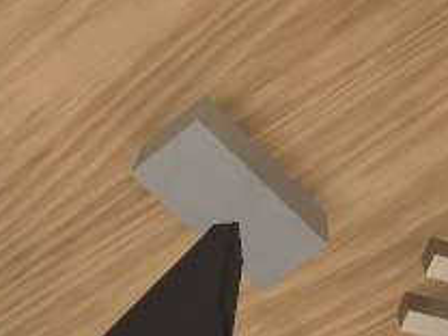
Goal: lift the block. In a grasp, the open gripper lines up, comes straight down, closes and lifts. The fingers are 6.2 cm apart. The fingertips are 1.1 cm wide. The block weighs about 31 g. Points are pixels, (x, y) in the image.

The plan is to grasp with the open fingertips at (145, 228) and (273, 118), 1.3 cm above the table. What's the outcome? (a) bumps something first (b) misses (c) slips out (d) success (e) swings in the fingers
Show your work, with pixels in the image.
Way in: clear.
The fingers overlap it by 0.5 cm from their tips.
Width at the pads: 3.0 cm
Once gripped, the pads press on it head-on.
Weight: about 31 g
Center of mass: (234, 194), 1.3 cm horizontally from the middle of where it's gripped
The pads can hold that.
Answer: d
